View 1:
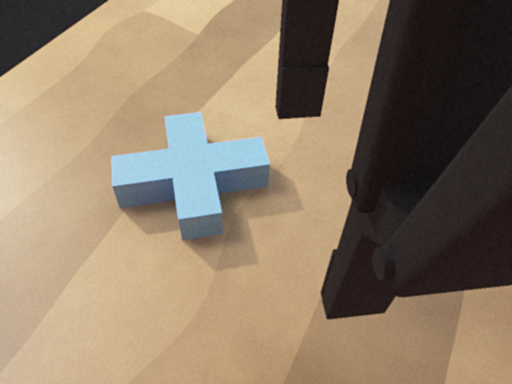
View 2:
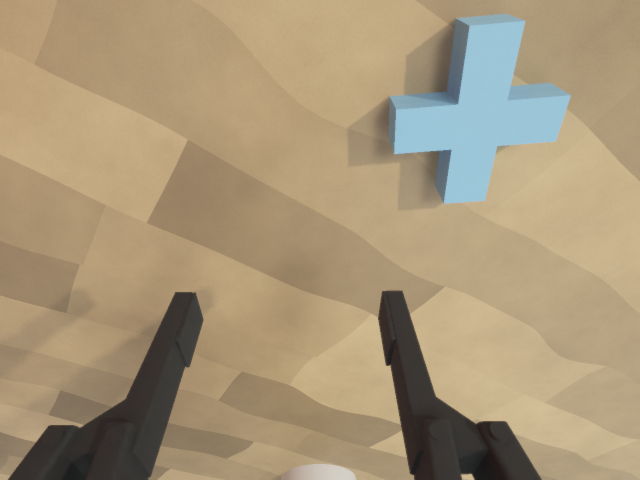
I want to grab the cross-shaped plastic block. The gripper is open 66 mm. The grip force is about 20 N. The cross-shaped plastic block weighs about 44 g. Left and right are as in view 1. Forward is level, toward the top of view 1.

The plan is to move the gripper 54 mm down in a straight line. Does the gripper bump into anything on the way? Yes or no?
No
